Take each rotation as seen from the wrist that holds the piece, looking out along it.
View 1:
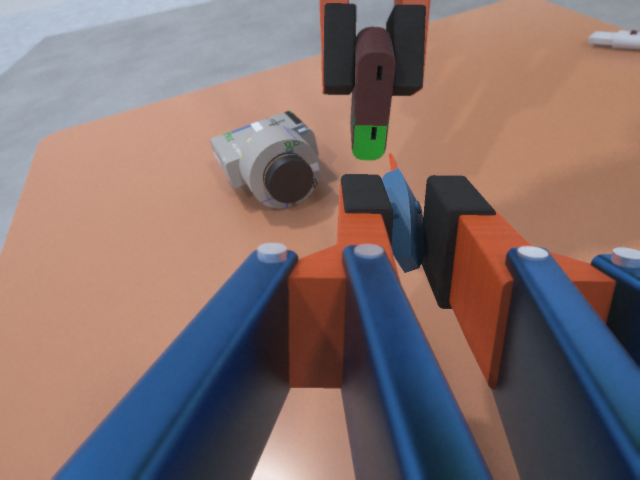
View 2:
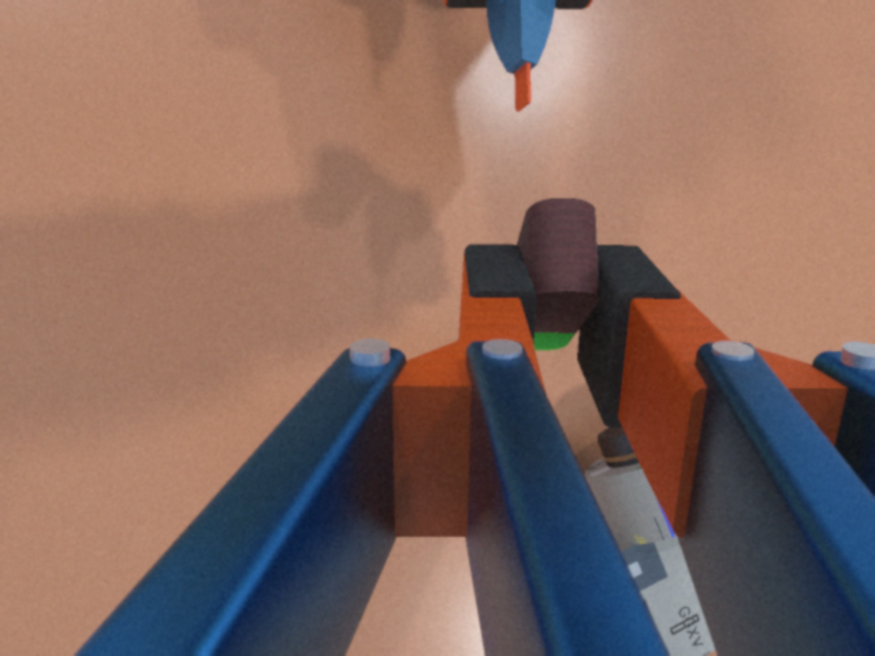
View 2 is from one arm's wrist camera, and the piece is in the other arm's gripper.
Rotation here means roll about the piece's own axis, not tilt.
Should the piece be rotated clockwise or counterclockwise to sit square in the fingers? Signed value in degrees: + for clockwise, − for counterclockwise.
29

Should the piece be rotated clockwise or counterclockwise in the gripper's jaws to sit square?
Clockwise
